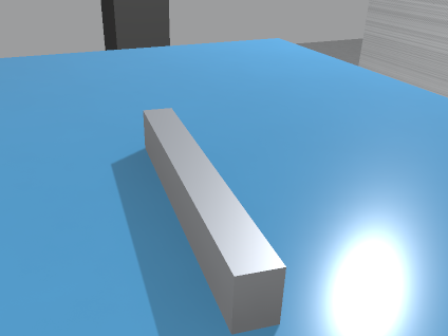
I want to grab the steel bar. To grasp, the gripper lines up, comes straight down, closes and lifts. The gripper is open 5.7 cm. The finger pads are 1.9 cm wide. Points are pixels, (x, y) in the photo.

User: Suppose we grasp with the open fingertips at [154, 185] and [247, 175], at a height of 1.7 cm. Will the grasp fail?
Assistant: No
